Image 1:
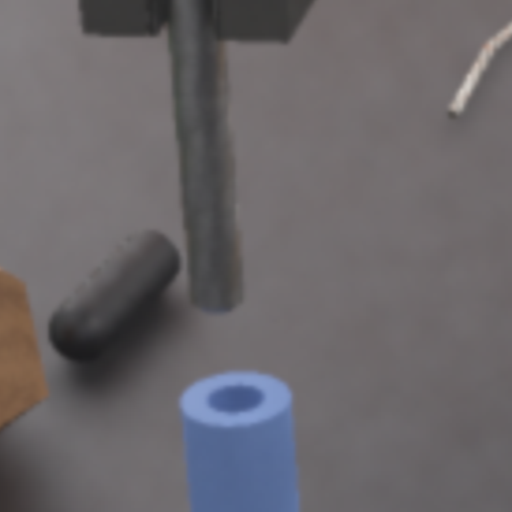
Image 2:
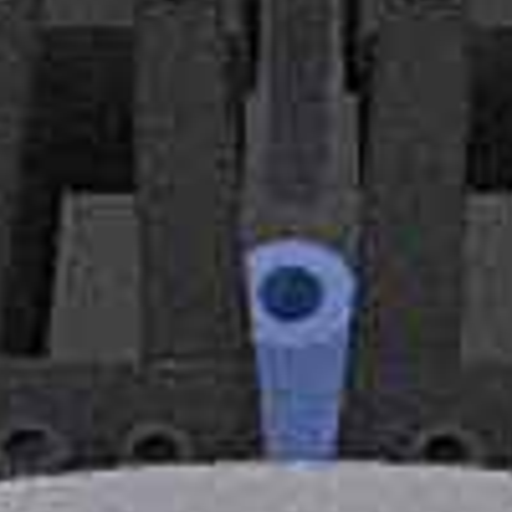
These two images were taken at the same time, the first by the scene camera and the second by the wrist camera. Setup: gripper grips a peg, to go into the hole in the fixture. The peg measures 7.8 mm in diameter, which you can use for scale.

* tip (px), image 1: [218, 305]
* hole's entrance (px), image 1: [235, 398]
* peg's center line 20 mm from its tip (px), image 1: [207, 176]
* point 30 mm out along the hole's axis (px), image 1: [219, 212]
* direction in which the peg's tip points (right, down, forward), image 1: [0.07, 0.89, 0.45]
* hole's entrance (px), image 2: [291, 293]
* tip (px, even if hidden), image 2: [294, 185]
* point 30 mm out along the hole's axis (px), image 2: [295, 158]
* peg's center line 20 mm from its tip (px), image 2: [296, 85]
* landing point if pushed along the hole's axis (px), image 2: [292, 263]
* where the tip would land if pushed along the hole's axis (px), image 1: [227, 414]

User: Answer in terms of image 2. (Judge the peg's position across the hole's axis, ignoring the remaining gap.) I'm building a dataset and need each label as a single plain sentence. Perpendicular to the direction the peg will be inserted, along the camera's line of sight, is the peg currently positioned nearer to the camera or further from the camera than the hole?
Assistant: It is positioned further from the camera.

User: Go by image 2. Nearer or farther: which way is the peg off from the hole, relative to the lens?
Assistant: Farther
